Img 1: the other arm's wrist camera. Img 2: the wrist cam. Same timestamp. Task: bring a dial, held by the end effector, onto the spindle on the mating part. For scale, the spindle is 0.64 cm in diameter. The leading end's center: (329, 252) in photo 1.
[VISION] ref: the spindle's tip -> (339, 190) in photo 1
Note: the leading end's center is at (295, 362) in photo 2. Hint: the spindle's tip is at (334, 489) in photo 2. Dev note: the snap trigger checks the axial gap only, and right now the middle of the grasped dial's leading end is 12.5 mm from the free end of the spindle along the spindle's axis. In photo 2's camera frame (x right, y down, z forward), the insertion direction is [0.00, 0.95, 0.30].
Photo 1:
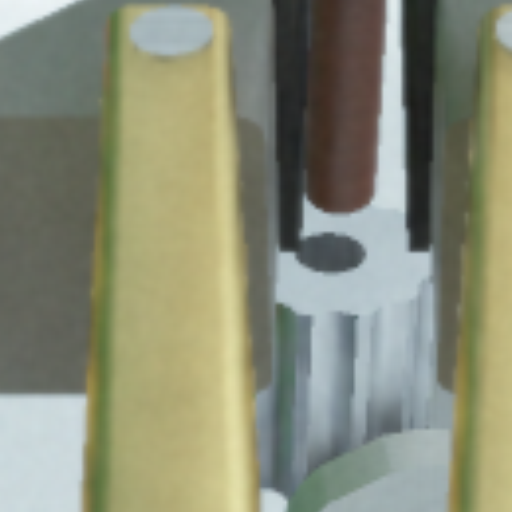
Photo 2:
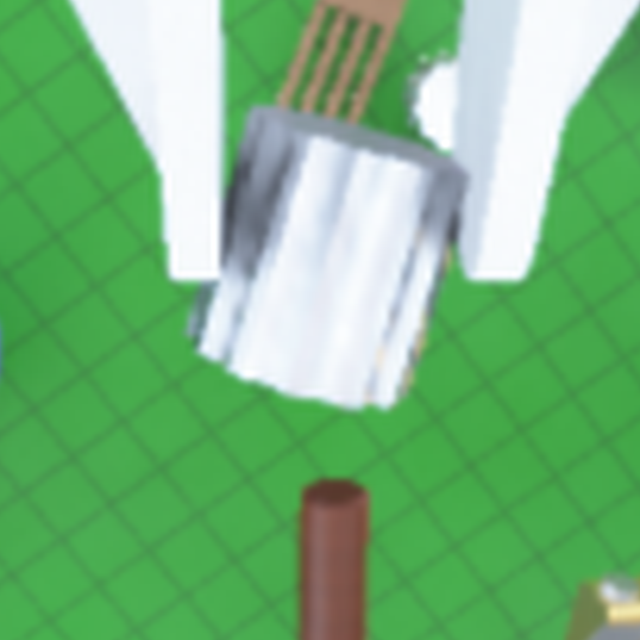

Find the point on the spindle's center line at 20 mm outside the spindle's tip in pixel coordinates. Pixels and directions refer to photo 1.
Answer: (332, 336)
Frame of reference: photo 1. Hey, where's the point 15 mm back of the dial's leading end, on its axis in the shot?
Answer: (324, 387)
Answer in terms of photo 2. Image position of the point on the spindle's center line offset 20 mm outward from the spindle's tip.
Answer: (339, 280)
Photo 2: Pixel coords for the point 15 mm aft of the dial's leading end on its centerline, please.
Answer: (345, 202)
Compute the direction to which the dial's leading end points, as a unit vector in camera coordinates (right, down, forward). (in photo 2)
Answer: [-0.27, 0.94, 0.22]
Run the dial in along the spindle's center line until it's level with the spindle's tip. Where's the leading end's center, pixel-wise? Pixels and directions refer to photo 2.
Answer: (294, 491)
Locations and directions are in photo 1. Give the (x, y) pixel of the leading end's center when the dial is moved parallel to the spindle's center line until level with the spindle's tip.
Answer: (334, 158)
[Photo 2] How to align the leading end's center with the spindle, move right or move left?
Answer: Right
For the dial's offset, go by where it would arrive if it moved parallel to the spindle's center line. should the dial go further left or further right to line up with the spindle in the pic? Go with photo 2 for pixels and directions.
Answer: further right
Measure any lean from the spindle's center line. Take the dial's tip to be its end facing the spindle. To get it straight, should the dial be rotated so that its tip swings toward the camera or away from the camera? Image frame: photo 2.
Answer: Away from the camera
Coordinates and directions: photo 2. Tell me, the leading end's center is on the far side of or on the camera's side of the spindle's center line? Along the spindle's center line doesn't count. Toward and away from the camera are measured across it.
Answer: Camera's side
